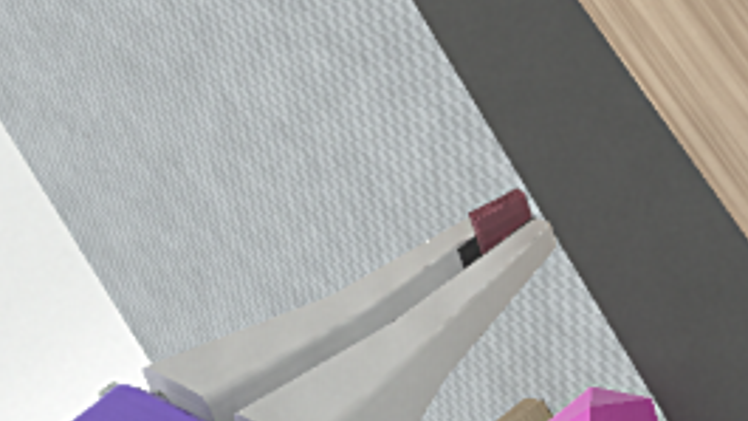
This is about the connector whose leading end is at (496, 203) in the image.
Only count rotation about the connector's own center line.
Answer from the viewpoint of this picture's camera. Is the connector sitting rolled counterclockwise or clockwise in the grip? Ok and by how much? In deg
18° clockwise
